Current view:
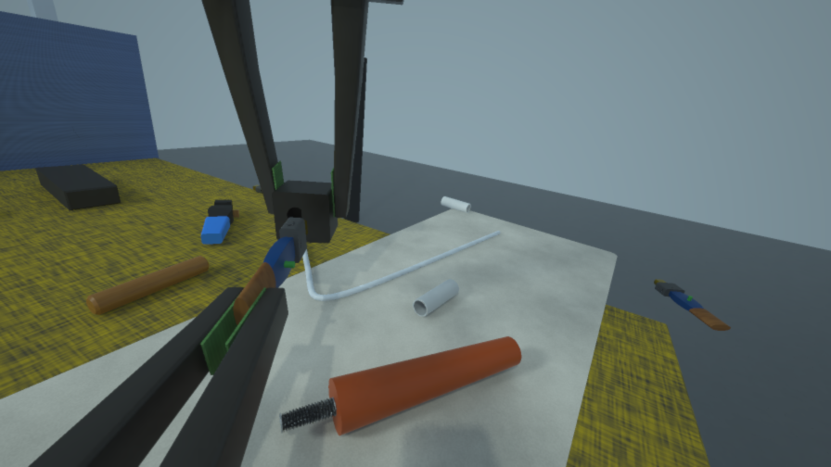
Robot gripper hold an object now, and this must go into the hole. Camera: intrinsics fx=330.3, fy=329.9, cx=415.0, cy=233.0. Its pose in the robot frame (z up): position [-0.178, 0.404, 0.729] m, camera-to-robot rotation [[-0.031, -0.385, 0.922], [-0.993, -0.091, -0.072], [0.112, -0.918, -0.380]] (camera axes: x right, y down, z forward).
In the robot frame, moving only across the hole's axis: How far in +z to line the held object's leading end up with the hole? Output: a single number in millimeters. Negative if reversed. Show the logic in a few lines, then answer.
Move right ≈ -7.3 mm, along [0.00, -0.99, 0.11]
Move down in the image ≈ -0.7 mm, along [0.03, -0.11, -0.99]
z: -7.3 × 0.11 + -0.7 × -0.99 = -0.1 mm
Answer: -0.1

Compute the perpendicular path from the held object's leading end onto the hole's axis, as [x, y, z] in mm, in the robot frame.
[0.0, 7.3, -0.1]

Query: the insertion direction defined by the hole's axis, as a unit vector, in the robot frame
[1.00, 0.00, 0.03]

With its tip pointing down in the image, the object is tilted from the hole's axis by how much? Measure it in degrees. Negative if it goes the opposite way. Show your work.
Tip at (302, 226)
50 mm back along its center line: (264, 285)
If it were straight, that would be at (264, 279)
The difference has a component of 5.9 px down in the image
At about 2.35 px/mm, that's 5.9 / 2.35 = 2.5 mm
Its tail end leans asin(2.5 / 50) = 3° that way, so its tip points up in the image
Answer: -3

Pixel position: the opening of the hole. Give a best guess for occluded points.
(295, 215)

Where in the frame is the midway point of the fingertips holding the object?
(258, 301)

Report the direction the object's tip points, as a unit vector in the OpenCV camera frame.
[-0.02, -0.46, 0.89]

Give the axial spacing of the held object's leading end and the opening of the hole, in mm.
13.3

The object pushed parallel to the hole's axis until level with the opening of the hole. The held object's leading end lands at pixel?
(309, 216)

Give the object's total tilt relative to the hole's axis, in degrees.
3
